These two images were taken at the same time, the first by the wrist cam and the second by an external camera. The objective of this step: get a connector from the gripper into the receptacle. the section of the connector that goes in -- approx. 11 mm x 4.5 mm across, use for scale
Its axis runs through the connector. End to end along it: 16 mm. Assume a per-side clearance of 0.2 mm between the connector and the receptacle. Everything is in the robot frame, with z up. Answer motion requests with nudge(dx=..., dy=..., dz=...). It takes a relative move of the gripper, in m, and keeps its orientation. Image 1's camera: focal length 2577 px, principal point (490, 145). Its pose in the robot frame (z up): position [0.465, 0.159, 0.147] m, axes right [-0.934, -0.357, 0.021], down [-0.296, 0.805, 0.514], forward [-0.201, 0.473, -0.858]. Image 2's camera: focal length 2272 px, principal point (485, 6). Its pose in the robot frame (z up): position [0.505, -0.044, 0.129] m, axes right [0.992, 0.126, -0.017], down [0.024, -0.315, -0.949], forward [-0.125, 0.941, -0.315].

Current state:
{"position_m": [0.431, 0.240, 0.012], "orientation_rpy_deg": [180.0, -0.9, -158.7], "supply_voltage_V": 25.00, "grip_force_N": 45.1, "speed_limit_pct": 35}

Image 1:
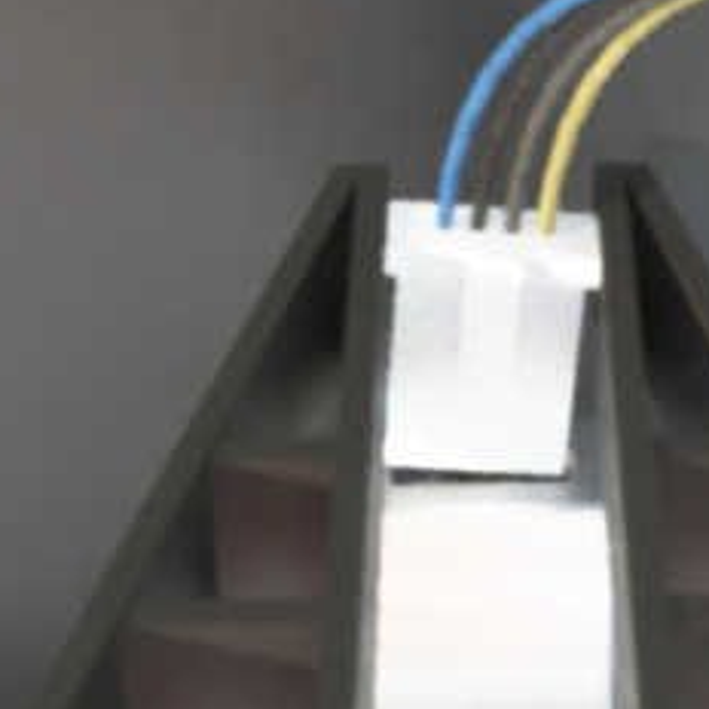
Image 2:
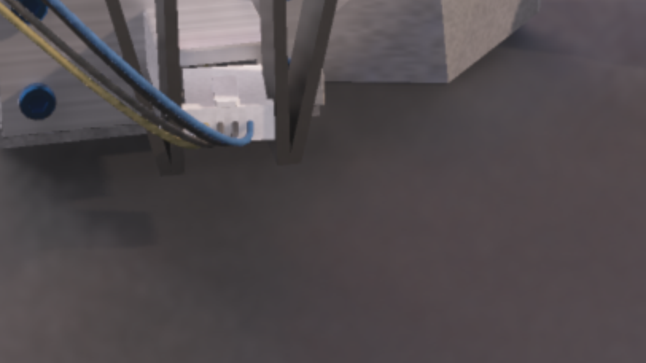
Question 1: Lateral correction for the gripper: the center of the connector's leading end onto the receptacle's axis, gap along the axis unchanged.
nudge(dx=-0.001, dy=0.000, dz=0.000)
